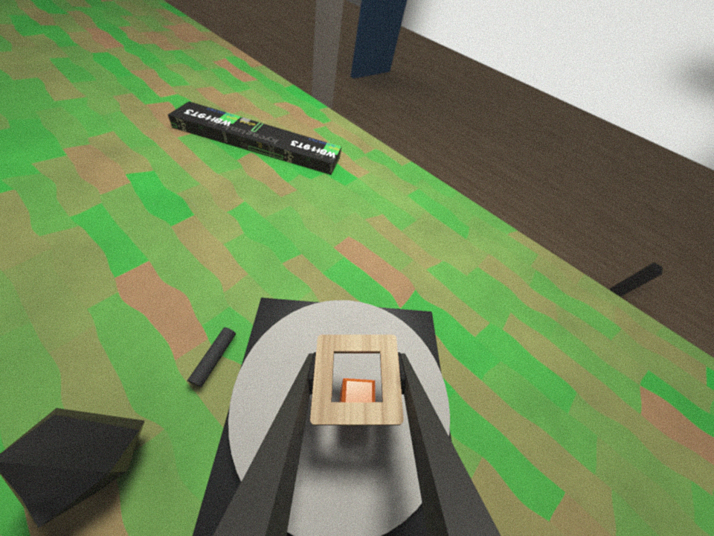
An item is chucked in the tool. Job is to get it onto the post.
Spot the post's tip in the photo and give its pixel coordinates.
(359, 395)
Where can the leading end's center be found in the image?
(356, 377)
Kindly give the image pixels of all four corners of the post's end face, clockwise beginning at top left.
(346, 381), (372, 382), (372, 410), (345, 409)
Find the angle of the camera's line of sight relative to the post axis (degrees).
14
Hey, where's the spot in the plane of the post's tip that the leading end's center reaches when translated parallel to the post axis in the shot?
(355, 381)
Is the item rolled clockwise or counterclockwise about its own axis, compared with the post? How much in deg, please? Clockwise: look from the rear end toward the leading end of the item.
2 degrees counterclockwise
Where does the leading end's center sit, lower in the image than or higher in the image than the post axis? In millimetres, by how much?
7 mm higher
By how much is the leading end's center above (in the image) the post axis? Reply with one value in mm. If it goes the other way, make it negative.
7
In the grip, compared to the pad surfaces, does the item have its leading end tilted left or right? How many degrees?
Hard to tell from this view: somewhere between 24 degrees left and 4 degrees right. A closer look or another angle would help.
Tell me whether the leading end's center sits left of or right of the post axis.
left
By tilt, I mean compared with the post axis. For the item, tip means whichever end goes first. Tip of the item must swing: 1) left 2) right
1
